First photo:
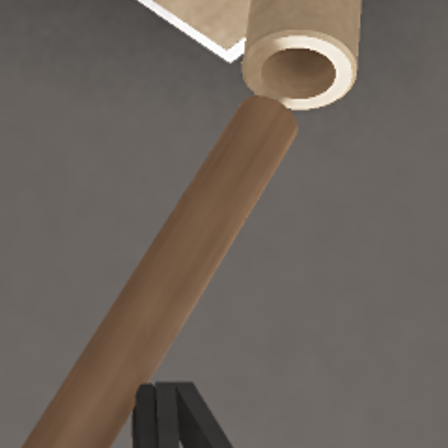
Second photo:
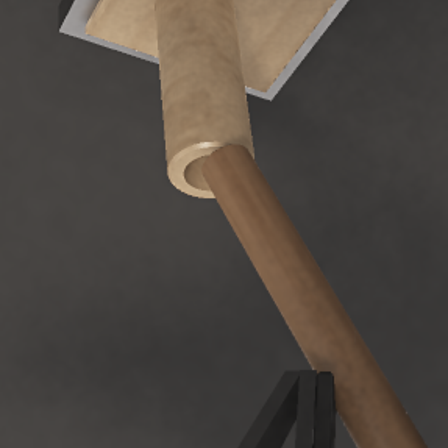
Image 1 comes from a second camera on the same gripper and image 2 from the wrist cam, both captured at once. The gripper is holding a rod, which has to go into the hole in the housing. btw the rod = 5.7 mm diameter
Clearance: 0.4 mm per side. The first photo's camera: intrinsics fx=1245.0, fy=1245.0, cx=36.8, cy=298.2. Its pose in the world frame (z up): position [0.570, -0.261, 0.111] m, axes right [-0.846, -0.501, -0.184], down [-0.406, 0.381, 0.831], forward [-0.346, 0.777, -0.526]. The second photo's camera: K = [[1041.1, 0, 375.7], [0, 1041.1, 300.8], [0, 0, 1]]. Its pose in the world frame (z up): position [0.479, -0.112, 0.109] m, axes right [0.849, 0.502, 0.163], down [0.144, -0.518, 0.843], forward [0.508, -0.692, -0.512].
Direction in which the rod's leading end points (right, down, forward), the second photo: [-0.48, -0.76, 0.44]
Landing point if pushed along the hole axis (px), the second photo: (223, 148)

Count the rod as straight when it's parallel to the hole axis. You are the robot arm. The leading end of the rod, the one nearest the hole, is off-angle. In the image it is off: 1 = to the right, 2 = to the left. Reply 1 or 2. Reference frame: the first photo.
1

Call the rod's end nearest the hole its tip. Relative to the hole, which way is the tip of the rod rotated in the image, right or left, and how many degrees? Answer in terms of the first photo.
Right, 18.8 degrees
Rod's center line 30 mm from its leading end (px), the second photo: (352, 379)
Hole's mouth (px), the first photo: (298, 73)
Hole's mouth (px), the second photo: (212, 173)

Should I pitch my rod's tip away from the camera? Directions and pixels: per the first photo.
No.

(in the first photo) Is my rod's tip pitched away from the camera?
Yes.
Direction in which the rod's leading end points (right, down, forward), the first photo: [0.49, -0.73, 0.48]
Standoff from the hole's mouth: 1.9 mm
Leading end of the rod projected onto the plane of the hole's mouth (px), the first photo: (270, 102)
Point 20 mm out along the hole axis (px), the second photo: (228, 324)
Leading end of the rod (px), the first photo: (269, 118)
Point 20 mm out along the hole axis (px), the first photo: (279, 260)

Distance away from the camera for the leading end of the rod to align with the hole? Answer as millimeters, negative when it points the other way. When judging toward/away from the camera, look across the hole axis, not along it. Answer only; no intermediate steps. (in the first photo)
-3.9
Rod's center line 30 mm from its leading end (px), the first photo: (113, 370)
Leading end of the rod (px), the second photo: (224, 161)
